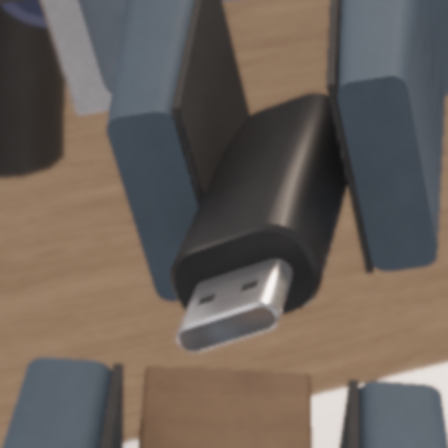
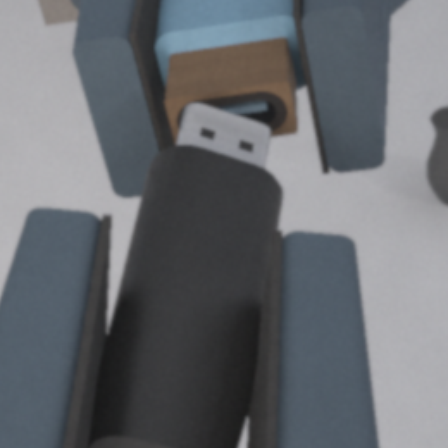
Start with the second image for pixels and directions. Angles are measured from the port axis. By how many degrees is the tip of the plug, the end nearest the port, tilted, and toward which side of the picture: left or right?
7° to the right

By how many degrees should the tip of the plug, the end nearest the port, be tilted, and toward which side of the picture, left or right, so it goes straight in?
7° to the left

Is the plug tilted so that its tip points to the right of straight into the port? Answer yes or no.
yes

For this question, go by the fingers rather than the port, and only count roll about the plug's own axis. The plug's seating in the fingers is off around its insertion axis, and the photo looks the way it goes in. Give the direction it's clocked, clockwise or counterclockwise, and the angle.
clockwise, 14°

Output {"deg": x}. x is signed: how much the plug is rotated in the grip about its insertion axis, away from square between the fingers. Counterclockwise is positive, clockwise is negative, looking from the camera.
{"deg": -14}

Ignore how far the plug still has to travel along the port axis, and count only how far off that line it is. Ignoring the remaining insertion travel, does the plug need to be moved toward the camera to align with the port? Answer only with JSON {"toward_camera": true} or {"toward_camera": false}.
{"toward_camera": false}

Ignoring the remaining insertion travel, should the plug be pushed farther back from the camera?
Yes.

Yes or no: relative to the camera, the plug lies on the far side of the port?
No

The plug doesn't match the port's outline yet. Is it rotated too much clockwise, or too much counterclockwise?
It's rotated too much clockwise.

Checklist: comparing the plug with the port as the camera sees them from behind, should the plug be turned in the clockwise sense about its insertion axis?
No

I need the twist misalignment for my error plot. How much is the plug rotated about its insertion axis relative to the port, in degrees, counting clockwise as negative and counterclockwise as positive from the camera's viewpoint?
-30°

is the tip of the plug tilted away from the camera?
no

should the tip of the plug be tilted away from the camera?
yes
